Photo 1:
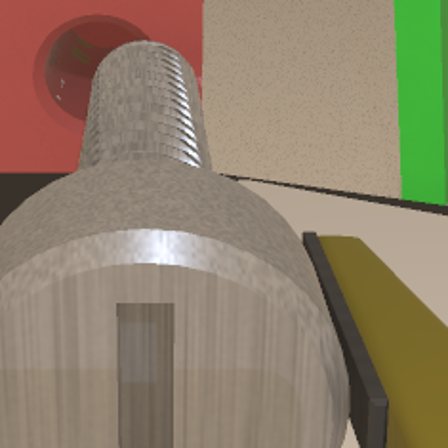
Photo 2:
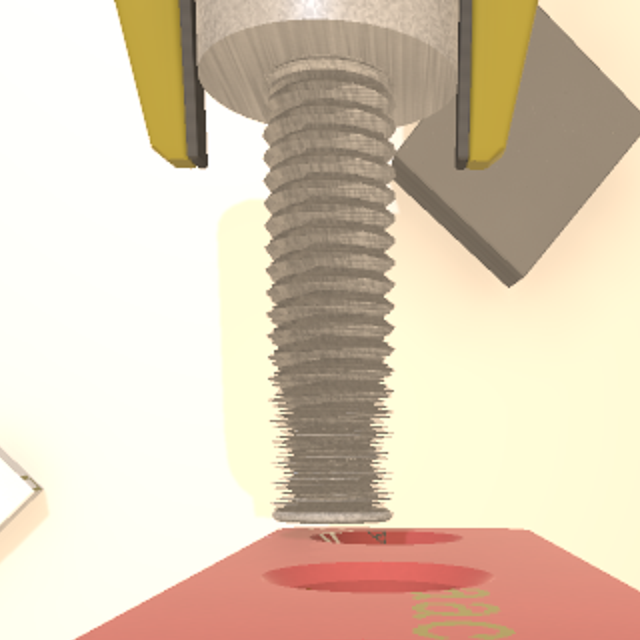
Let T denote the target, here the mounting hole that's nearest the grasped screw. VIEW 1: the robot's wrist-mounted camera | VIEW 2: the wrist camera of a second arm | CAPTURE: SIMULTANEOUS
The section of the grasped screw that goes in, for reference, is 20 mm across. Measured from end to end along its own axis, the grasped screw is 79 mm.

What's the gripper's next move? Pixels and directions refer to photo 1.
Shift the grasped screw 8.8 mm left and 0.5 mm to the near side. Then guide it straight in.
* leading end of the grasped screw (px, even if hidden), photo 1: (144, 88)
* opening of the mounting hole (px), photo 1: (98, 77)
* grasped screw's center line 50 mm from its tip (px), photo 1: (145, 242)
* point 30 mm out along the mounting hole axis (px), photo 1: (87, 150)
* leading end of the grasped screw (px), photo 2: (332, 520)
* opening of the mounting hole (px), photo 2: (386, 537)
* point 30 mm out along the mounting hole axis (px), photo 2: (387, 342)
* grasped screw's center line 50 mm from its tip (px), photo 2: (330, 187)
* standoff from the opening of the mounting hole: 2.6 mm
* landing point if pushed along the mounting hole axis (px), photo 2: (332, 536)
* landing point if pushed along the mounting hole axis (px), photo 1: (144, 82)
